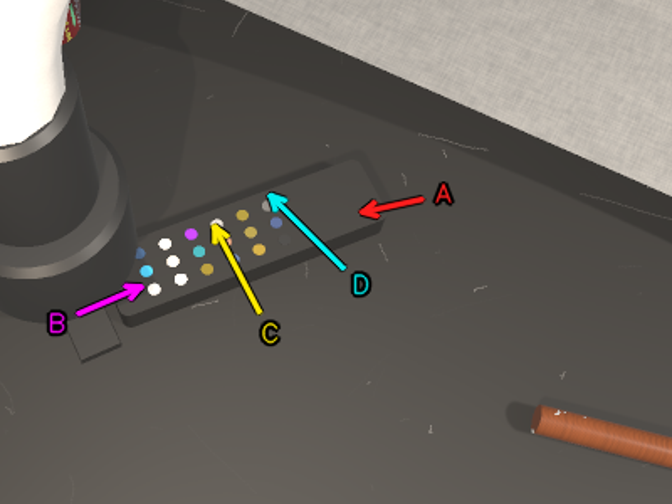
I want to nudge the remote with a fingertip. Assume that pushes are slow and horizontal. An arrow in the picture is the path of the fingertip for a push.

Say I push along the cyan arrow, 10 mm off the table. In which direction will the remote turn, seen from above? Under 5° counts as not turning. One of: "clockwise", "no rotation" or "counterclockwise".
counterclockwise
